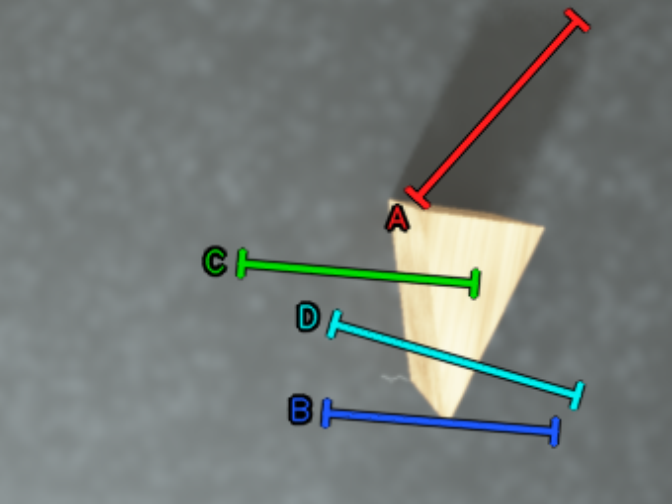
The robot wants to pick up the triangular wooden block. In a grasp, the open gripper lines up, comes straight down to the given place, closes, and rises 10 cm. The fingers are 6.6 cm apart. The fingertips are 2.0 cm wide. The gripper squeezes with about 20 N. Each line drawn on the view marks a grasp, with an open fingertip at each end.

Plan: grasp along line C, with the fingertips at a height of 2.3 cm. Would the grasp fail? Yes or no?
Yes
